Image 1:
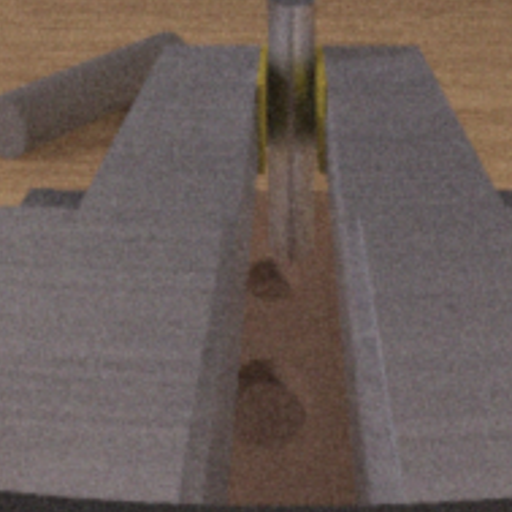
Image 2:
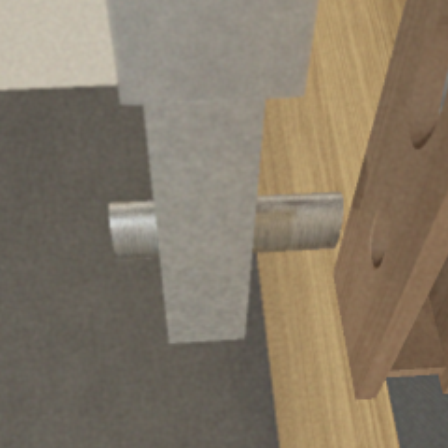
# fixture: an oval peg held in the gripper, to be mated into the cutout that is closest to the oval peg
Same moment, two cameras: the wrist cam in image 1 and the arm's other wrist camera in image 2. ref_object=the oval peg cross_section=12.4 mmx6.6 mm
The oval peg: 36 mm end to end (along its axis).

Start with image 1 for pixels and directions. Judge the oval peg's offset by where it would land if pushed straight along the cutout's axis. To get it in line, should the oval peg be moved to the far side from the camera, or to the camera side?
To the far side from the camera, 1 mm.
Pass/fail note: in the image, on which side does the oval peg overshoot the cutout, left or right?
Right
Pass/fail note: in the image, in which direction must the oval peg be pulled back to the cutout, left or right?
Left
